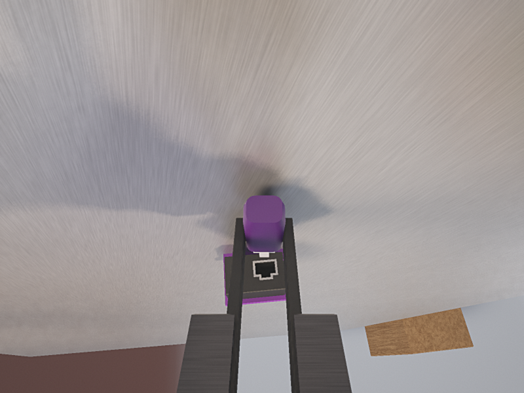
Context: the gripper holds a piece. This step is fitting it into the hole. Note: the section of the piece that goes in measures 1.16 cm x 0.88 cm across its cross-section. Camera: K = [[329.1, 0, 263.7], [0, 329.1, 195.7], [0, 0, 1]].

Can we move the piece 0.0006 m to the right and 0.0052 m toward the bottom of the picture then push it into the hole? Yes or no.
No. Twist the piece 5° anticlockwise, as seen from its back end. Then make that move, and slide it straight in.
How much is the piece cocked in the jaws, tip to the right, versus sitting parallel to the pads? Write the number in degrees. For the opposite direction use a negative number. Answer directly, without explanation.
0
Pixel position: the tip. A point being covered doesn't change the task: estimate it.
(264, 247)
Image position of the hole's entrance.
(265, 267)
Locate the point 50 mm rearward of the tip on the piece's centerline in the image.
(264, 211)
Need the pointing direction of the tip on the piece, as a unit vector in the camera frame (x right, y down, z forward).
[0.00, 0.44, 0.90]
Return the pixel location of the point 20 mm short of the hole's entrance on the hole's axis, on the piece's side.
(265, 259)
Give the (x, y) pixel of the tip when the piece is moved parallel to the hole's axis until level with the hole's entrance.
(264, 259)
